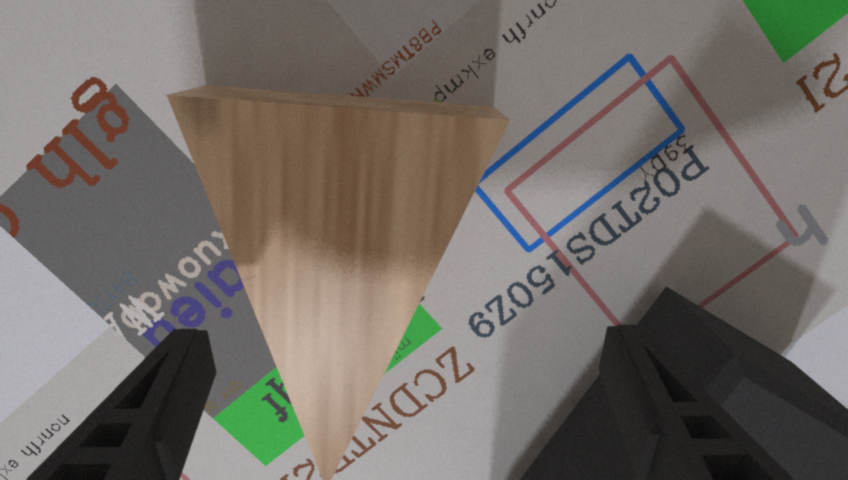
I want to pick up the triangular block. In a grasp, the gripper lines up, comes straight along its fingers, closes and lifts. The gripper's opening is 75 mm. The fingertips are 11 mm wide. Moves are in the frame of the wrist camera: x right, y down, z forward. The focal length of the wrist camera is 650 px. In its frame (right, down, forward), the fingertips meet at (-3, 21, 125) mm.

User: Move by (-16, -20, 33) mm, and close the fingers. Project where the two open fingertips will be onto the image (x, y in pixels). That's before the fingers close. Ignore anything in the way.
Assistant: (189, 246) and (498, 244)

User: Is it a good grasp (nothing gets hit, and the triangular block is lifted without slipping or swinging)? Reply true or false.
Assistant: true
